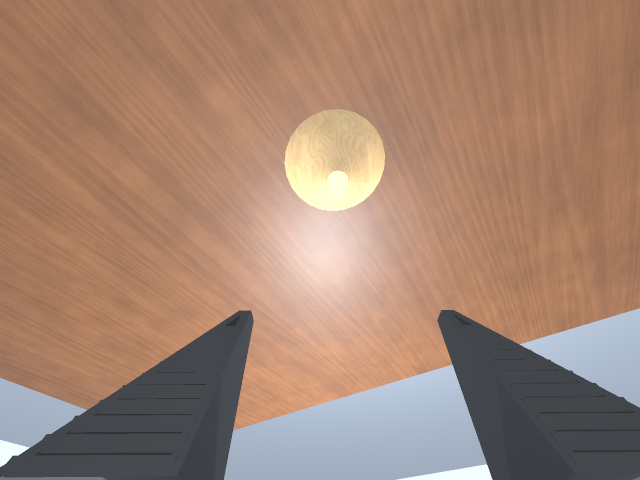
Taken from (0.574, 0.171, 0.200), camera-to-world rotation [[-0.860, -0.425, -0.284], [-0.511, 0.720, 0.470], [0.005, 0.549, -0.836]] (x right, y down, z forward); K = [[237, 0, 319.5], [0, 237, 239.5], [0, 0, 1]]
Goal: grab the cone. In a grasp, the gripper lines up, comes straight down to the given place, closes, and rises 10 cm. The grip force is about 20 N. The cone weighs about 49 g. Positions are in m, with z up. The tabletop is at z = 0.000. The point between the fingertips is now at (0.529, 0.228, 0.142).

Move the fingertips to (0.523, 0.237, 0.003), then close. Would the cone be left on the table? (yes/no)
yes

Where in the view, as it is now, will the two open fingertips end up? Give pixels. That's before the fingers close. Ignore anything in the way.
(291, 196) and (369, 196)

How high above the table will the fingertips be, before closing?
0.003 m

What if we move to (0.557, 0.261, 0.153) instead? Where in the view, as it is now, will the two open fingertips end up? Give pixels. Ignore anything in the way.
(138, 369) and (329, 368)

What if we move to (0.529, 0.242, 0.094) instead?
(262, 260) and (384, 260)
